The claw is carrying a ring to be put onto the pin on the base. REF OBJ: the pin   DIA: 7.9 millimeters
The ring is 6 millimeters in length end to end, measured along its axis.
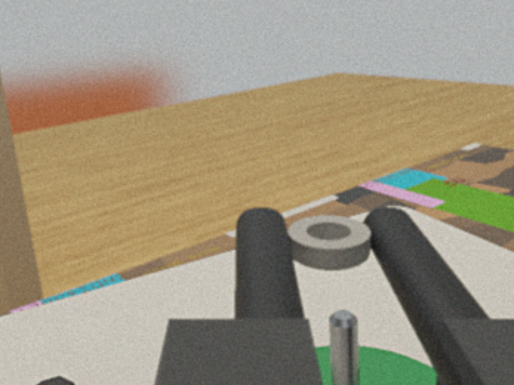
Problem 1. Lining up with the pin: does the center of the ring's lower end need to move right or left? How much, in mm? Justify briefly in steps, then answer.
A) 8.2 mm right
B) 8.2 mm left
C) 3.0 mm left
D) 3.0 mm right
Lower end at (328, 252), pin at (343, 314)
Gap along the axis ≈ 18.6 mm
Pushed straight on, it lands at (331, 315)
Its miss has a component of 11.4 px left
Scale that way ≈ 3.75 px/mm
Offset = 11.4 / 3.75 = 3.0 mm
Answer: D
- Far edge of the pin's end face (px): (342, 309)
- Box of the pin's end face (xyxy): [334, 309, 352, 319]
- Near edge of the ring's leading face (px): (329, 271)
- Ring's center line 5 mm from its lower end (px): (328, 234)
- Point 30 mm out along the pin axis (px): (339, 211)
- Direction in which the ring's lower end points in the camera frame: [0.04, 0.97, 0.24]
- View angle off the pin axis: 57°
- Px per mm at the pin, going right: 3.8
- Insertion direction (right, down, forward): [0.08, 0.97, 0.24]
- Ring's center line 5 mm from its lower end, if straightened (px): (328, 234)
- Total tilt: 2°
